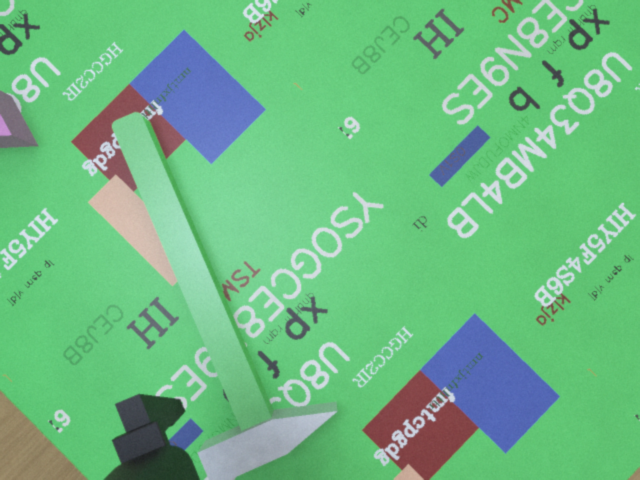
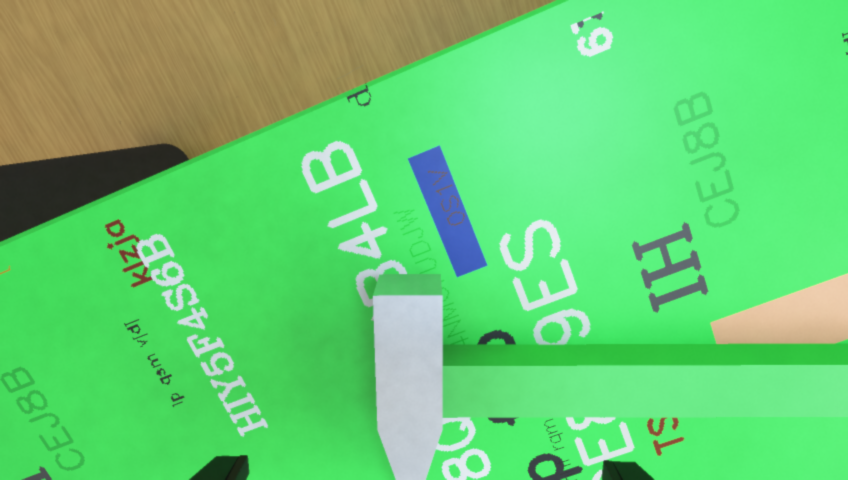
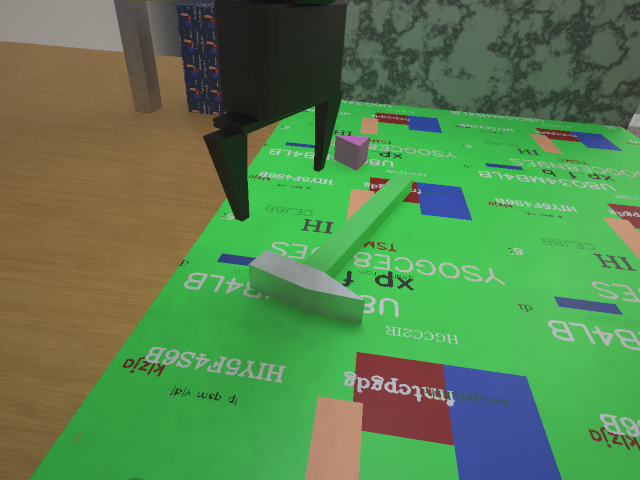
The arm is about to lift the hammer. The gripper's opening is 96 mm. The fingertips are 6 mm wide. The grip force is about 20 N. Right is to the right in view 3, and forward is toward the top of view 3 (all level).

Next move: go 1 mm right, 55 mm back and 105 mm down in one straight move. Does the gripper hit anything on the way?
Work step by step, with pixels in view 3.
Path of the gripper's tip: (285, 191) to (279, 335)
Height above the table: 97 mm to -9 mm
After 86 mm, a finger hits the hammer at (310, 265).
Answer: Yes.
